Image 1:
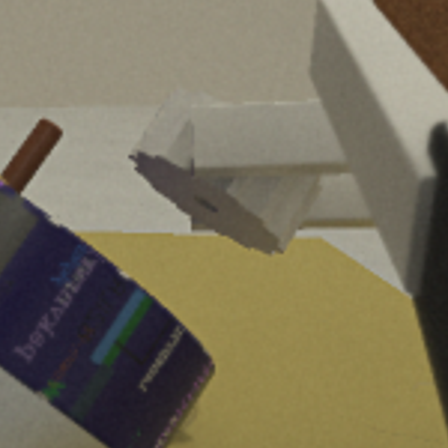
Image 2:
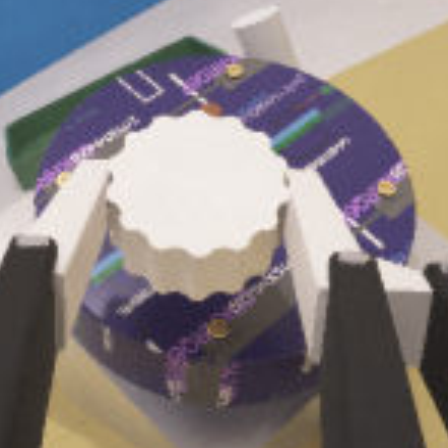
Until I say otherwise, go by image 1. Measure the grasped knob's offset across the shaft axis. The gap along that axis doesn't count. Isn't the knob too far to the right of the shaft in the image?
Yes
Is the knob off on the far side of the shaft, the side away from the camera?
No
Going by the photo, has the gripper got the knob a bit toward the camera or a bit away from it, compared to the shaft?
A bit toward the camera, 8.2 mm.
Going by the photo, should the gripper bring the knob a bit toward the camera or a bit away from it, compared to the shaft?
A bit away from the camera, 8.2 mm.
